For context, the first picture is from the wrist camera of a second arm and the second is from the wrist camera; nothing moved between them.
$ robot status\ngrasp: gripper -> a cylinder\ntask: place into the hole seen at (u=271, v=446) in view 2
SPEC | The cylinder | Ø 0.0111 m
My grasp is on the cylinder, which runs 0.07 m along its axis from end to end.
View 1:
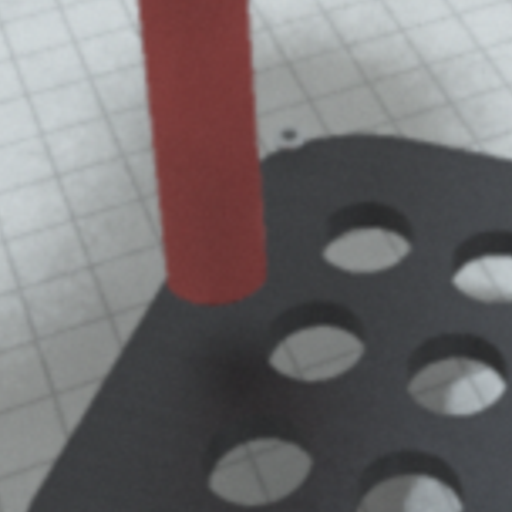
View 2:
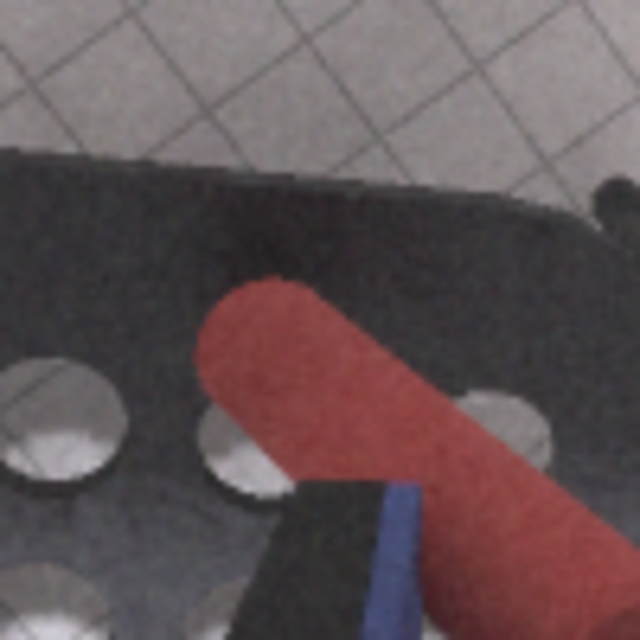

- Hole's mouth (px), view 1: x=315, y=339
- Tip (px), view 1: x=217, y=283
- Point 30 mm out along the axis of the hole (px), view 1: x=290, y=154
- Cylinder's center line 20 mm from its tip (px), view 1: x=204, y=127
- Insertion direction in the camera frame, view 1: [-0.01, 0.69, 0.72]
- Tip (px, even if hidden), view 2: x=264, y=348
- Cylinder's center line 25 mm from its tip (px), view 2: x=368, y=441
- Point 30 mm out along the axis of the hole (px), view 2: x=280, y=584
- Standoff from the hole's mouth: 8 mm
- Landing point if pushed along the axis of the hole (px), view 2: x=262, y=318
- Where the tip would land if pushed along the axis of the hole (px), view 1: x=227, y=329
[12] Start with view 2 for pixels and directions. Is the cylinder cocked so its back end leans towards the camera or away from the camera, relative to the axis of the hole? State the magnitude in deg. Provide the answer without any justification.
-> 1° towards
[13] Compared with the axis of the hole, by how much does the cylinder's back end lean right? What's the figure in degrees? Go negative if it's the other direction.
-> 15
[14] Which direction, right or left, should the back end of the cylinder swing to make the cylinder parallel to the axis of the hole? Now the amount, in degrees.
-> 15° left
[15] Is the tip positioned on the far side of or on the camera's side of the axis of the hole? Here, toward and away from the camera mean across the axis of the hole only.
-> Camera's side
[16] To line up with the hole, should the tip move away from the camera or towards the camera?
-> Away
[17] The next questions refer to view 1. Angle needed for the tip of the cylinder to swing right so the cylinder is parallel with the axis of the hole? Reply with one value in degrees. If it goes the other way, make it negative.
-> 5
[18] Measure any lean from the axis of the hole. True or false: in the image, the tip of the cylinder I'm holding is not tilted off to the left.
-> False
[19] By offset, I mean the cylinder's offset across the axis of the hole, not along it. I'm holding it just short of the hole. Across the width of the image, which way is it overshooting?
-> To the left.
